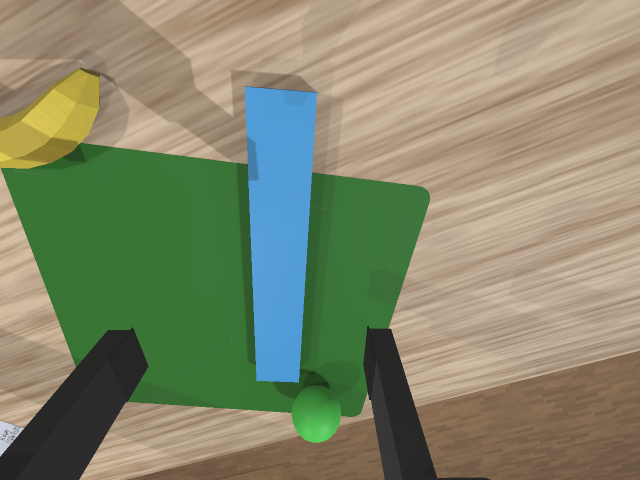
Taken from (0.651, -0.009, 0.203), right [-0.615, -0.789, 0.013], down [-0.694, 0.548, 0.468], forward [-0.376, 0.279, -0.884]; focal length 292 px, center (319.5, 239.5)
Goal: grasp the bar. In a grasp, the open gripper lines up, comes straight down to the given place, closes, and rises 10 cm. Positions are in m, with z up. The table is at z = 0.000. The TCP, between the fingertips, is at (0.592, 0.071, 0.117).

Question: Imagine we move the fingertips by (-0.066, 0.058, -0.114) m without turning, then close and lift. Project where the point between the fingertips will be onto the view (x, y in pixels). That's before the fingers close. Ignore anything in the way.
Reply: (281, 315)

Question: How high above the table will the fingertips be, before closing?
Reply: 0.002 m

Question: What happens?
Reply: It's held firmly, and lifts cleanly.
